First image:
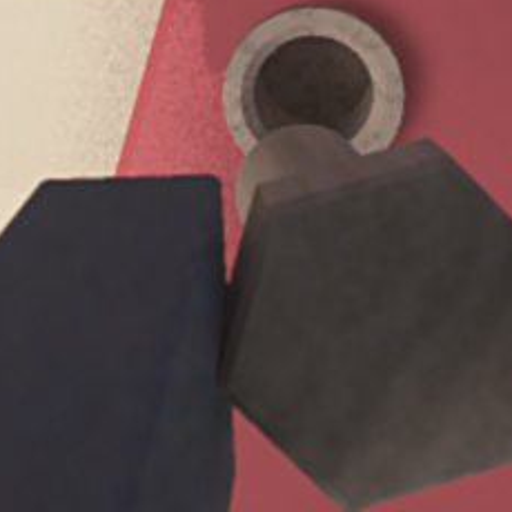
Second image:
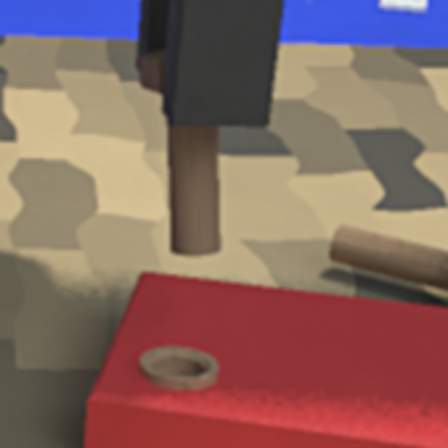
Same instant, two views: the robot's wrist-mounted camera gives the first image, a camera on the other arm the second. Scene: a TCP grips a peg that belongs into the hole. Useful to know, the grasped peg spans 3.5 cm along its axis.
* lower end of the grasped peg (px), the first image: [302, 190]
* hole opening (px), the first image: [313, 97]
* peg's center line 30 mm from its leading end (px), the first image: [380, 308]
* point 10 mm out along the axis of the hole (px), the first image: [309, 128]
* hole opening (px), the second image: [179, 363]
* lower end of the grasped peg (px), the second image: [195, 250]
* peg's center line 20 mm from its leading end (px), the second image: [192, 140]
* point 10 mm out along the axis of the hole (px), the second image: [183, 313]
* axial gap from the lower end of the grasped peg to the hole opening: 22.5 mm
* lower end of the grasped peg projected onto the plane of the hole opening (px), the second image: [184, 363]
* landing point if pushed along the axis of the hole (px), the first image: [311, 109]
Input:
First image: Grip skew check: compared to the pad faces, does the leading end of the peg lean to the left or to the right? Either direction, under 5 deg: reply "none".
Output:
left
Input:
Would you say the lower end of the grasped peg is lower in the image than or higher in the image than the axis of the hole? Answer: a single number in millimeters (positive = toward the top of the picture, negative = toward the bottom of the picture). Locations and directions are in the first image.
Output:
-1.0
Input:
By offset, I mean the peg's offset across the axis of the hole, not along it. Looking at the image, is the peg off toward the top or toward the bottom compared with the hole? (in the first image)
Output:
It's off toward the bottom of the image.
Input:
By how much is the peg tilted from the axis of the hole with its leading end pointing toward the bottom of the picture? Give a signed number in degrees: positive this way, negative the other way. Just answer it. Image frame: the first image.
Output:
5
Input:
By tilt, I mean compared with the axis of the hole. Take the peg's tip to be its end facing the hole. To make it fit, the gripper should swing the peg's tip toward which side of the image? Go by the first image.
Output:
Right
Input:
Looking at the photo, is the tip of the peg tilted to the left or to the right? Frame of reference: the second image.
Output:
To the right.
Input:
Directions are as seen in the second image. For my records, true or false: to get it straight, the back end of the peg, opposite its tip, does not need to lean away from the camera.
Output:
True
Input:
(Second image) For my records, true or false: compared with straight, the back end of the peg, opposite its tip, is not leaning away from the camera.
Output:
False
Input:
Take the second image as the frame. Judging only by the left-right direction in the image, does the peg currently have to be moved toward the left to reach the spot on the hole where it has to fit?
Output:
Yes
